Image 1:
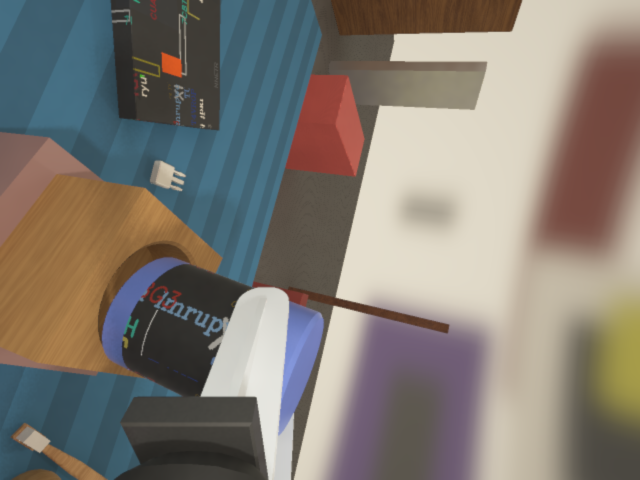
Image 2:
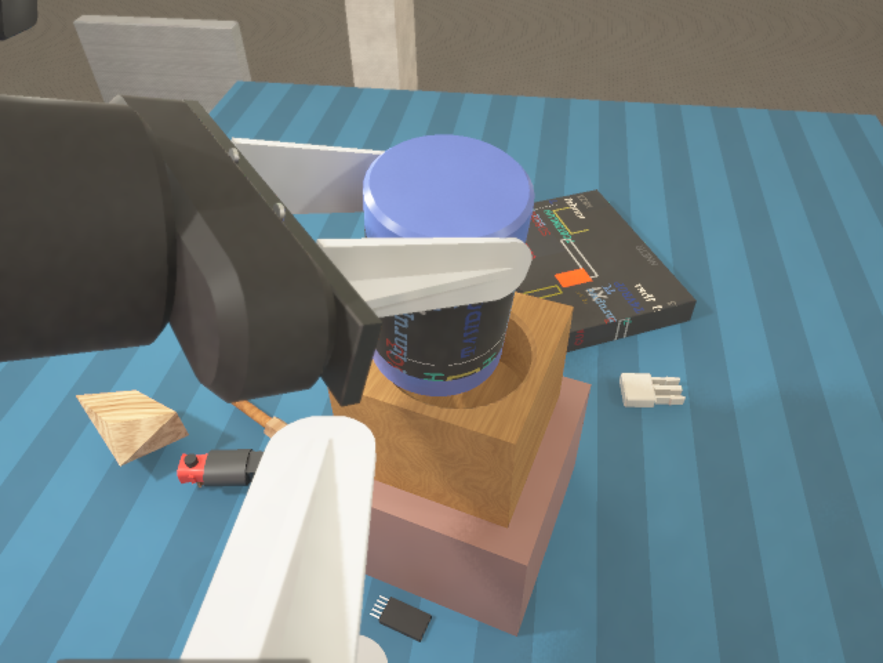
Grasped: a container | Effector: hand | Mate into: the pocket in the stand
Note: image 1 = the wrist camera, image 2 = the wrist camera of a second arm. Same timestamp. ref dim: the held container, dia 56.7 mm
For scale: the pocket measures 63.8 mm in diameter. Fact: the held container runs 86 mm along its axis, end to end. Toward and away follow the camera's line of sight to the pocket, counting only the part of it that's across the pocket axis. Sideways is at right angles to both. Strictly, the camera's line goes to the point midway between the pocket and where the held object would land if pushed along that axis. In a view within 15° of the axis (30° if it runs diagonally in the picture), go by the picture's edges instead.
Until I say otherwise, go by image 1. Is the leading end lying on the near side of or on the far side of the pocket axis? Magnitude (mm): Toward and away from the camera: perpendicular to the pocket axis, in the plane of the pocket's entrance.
near side, 8.9 mm
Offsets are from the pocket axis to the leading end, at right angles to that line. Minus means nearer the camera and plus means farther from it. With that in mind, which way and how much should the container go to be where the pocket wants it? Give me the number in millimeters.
+8.9 mm
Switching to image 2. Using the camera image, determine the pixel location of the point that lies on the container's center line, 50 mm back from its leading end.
[442, 261]
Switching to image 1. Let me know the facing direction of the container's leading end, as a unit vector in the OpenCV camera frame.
[-0.93, -0.30, 0.23]
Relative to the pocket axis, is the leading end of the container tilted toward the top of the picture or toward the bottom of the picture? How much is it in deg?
up, 5°
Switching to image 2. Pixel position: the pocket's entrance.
[458, 348]
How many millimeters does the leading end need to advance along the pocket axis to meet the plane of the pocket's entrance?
5.1 mm
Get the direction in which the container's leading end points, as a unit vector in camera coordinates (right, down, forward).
[-0.06, 0.62, 0.79]
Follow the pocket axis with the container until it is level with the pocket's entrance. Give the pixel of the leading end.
[436, 351]
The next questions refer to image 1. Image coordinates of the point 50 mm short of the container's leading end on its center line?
[233, 344]
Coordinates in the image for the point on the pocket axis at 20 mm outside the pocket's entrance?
[186, 309]
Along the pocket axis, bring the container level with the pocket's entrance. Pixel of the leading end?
[141, 306]
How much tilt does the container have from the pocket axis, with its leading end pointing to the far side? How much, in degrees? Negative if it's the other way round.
-7
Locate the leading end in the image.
[149, 308]
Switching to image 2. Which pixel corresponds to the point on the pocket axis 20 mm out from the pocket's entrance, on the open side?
[458, 315]
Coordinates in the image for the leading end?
[435, 343]
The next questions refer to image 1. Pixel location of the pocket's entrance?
[157, 301]
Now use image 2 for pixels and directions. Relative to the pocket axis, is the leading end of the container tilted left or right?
left
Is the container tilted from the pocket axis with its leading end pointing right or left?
left
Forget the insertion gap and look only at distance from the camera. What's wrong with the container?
Too close to the camera.
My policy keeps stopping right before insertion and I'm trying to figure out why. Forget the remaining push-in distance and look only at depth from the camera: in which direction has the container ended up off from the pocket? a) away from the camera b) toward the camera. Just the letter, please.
b
